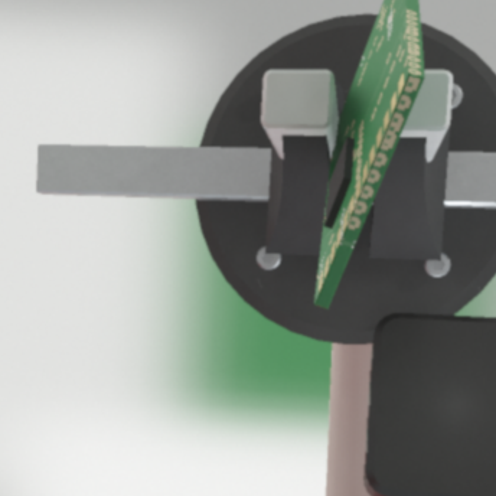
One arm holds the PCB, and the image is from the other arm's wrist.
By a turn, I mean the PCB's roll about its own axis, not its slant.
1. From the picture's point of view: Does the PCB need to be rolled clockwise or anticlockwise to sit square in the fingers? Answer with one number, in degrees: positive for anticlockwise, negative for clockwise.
17

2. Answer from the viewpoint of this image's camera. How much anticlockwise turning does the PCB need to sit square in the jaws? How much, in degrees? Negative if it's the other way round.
17
